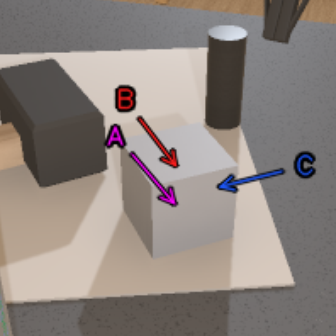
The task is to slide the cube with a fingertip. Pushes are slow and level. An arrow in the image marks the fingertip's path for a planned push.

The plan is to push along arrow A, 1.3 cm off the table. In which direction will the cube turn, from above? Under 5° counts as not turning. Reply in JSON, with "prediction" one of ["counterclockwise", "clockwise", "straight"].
{"prediction": "straight"}
